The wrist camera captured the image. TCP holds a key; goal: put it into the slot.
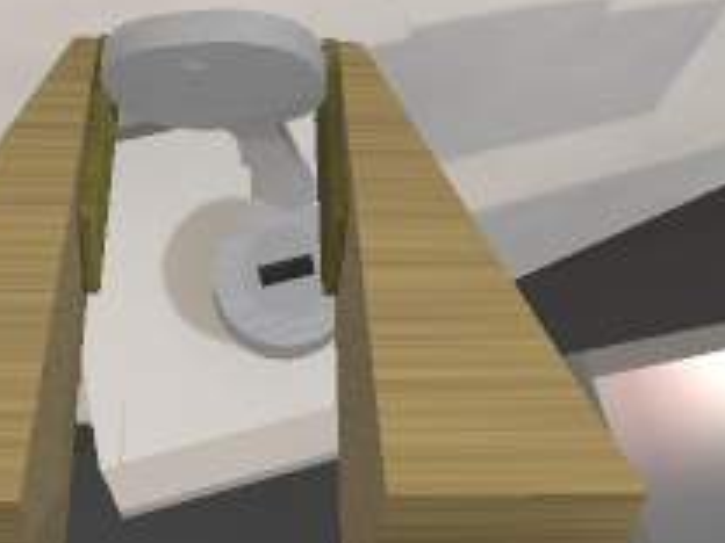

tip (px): [289, 200]
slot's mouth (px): [286, 270]
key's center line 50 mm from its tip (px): [203, 52]
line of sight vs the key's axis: 21 deg
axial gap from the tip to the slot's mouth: 35.9 mm
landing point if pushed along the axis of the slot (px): [280, 274]
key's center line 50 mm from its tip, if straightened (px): [310, 46]

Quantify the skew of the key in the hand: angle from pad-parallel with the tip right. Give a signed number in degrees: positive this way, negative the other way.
14

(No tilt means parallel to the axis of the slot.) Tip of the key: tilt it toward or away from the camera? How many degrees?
Toward, 2°

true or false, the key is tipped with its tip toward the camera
false

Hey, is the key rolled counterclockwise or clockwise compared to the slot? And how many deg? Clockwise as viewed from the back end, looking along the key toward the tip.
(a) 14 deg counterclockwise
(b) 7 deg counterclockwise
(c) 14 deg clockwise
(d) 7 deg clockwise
c

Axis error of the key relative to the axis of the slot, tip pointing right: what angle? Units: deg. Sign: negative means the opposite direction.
13

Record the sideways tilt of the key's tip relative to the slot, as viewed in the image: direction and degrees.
Right, 13°
